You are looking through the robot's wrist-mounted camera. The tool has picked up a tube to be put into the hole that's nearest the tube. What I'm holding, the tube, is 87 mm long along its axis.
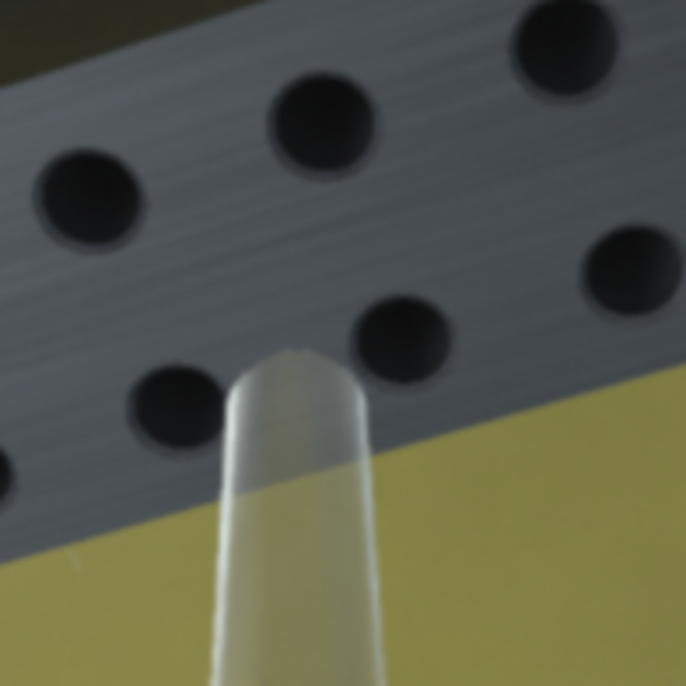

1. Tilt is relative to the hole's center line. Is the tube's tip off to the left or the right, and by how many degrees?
The left, 3°

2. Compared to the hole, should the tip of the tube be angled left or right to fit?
Right.

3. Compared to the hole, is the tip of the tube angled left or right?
Left.

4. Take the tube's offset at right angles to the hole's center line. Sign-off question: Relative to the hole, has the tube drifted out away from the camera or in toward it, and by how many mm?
In toward the camera, 1 mm

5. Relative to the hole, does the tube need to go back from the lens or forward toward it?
Back from the lens, 1 mm.

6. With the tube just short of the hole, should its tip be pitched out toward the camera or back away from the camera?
Back away from the camera

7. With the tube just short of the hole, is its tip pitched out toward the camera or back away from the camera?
Out toward the camera

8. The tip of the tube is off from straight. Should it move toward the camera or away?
away
